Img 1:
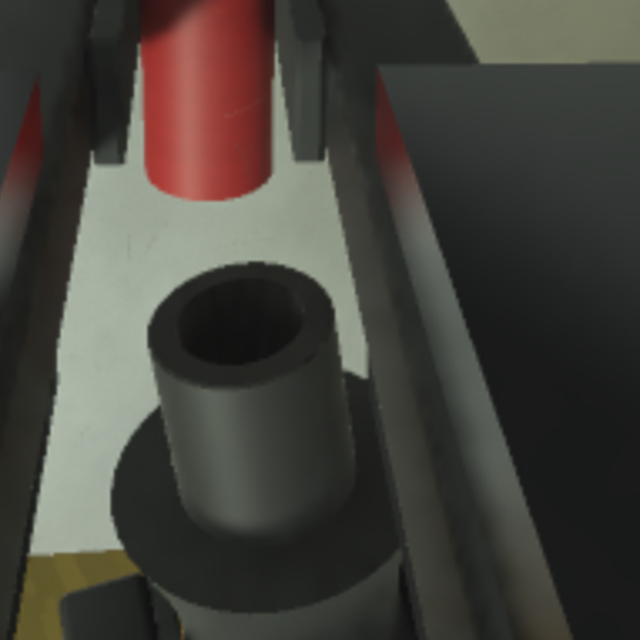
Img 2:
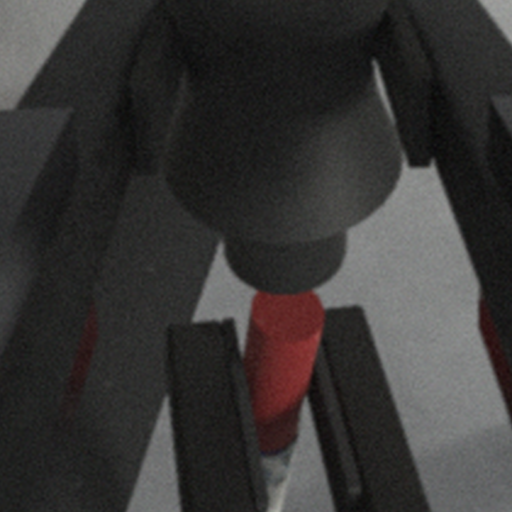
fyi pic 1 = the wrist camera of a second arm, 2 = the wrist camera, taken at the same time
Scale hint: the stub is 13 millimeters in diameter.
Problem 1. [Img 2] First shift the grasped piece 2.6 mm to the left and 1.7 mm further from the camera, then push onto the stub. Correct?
Not yet. That move goes the wrong way. Tilt the grasped piece's back end 8° to the right, pivoting on its leading end. Move the grasped piece 2.6 mm to the right and 1.7 mm further from the camera. Then slide it straight on.
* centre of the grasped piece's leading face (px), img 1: (239, 319)
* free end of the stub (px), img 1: (209, 166)
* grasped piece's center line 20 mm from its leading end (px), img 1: (265, 464)
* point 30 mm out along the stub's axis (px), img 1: (211, 408)
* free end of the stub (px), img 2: (287, 309)
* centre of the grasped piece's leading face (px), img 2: (284, 244)
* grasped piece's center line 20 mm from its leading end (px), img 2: (282, 154)
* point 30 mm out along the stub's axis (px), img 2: (312, 188)
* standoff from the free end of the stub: 18.0 mm
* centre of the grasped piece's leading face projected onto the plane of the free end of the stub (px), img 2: (271, 314)
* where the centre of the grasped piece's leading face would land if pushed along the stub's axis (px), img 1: (239, 169)
